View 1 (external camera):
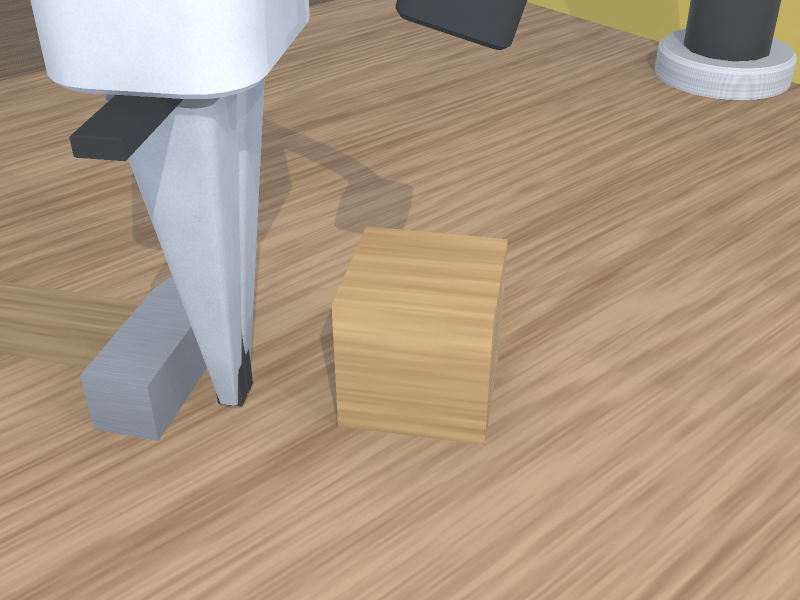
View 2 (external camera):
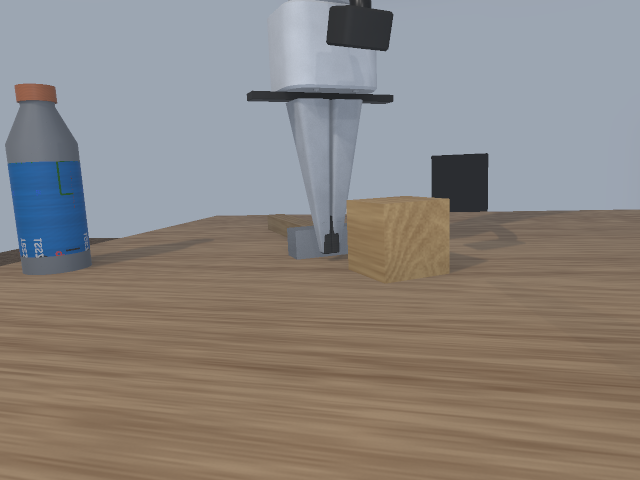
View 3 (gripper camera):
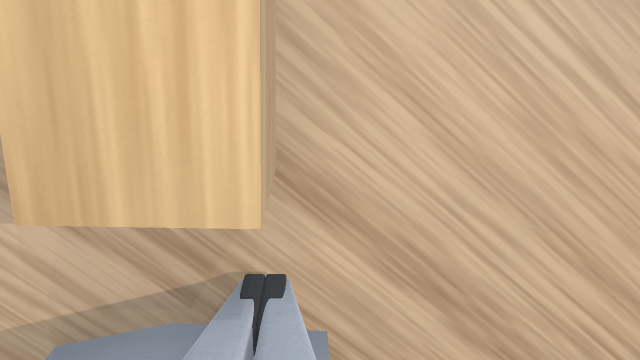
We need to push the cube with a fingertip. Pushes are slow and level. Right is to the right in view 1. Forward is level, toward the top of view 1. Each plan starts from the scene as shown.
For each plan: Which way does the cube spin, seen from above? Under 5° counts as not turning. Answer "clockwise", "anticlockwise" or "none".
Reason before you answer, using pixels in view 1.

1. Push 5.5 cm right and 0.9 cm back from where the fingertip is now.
Center of mass: (423, 332)
Path: (235, 393) to (383, 409)
Looking along the push, its line passes 2.2 cm right of the center of mass.
Pushing on the right turns it counterclockwise.
Answer: anticlockwise

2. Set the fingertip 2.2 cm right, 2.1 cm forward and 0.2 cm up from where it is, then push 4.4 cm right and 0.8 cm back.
Center of mass: (423, 332)
Path: (300, 353) to (413, 366)
Looking along the push, its line passes 0.1 cm left of the center of mass.
That leaves almost no lever to turn it.
Answer: none

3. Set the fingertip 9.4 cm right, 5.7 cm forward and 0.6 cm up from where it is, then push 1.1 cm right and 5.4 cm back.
Center of mass: (423, 332)
Path: (480, 293) to (520, 375)
Looking along the push, its line passes 3.3 cm left of the center of mass.
Pushing on the left turns it clockwise.
Answer: clockwise
